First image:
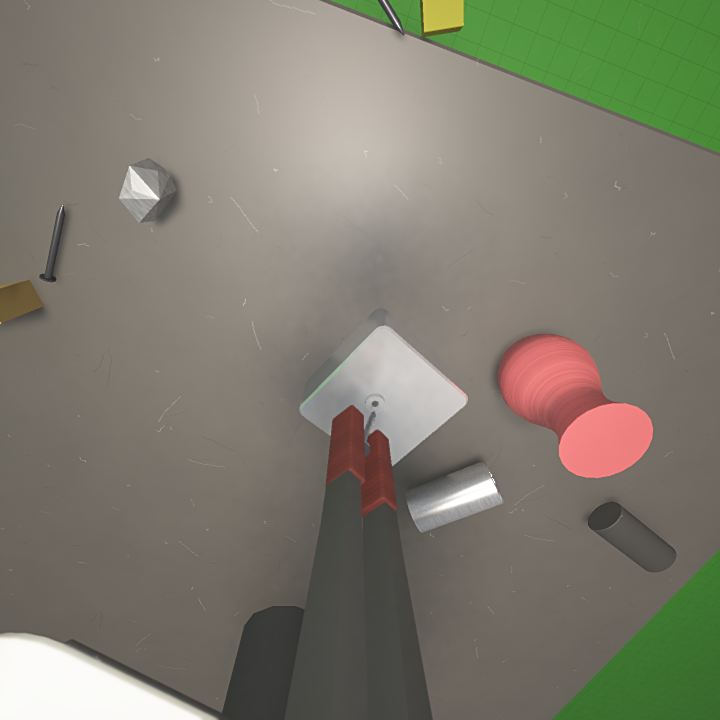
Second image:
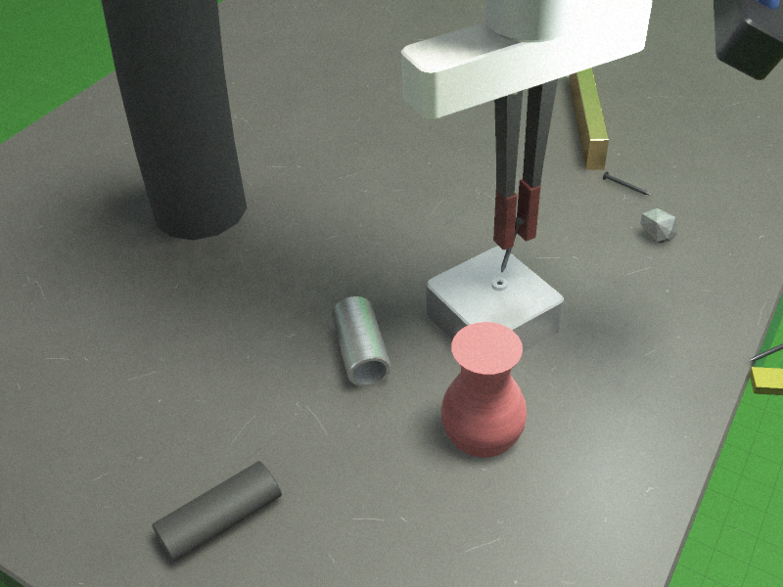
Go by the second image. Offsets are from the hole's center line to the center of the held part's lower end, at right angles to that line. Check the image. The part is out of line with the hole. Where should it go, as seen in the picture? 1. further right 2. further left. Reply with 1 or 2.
2
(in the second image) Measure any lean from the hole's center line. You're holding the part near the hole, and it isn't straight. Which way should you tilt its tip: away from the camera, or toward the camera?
away
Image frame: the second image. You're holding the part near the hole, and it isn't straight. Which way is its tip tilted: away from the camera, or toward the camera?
toward
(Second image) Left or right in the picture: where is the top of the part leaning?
Right
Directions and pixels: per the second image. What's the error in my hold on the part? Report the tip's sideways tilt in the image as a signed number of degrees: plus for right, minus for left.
-11.6°
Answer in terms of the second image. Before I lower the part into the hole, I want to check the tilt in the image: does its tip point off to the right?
No
